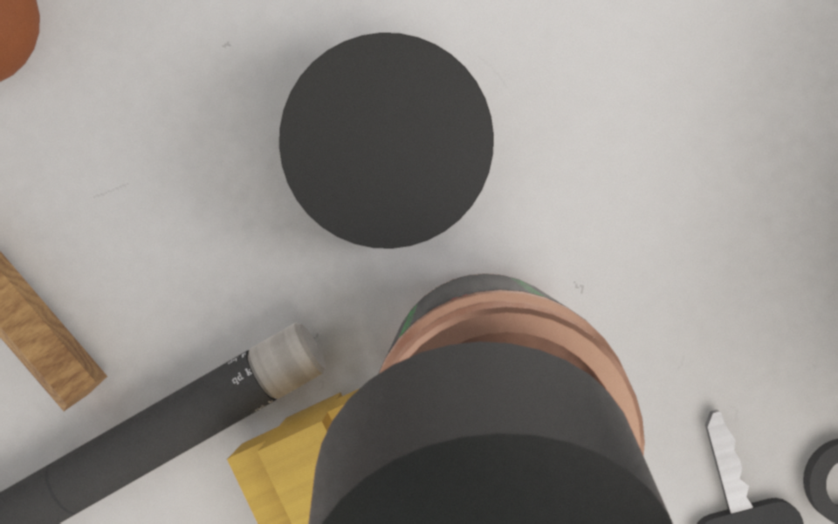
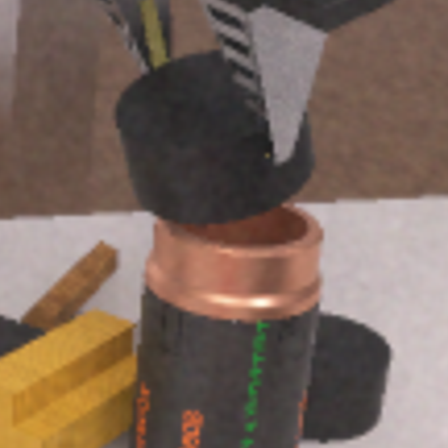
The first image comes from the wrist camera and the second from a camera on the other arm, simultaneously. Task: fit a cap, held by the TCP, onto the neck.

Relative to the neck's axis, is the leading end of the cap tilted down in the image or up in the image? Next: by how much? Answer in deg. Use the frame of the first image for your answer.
21° up
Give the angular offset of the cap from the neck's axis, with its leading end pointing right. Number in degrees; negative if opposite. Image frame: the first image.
-3
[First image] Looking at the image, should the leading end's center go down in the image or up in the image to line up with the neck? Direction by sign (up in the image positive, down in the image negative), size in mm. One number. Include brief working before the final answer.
Leading end at (477, 485), neck at (507, 444)
Gap along the axis ≈ 12.5 mm
Pushed straight on, it lands at (474, 463)
Its miss has a component of 19.7 px down in the image
Scale that way ≈ 6.07 px/mm
Offset = 19.7 / 6.07 = 3.2 mm
Answer: 3.2
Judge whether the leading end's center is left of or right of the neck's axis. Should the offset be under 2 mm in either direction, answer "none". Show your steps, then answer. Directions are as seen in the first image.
Leading end at (477, 485), neck at (507, 444)
Gap along the axis ≈ 12.5 mm
Pushed straight on, it lands at (474, 463)
Its miss has a component of 32.8 px left
Scale that way ≈ 6.12 px/mm
Offset = 32.8 / 6.12 = 5.4 mm
Answer: Left
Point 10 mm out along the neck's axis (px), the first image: (512, 459)
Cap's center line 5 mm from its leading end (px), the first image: (480, 506)
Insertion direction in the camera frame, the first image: [0.03, -0.04, 1.00]
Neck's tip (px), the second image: (239, 219)
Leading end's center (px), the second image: (223, 170)
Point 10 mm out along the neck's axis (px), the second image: (244, 184)
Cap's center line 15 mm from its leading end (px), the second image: (213, 122)
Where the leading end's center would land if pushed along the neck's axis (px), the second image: (218, 214)
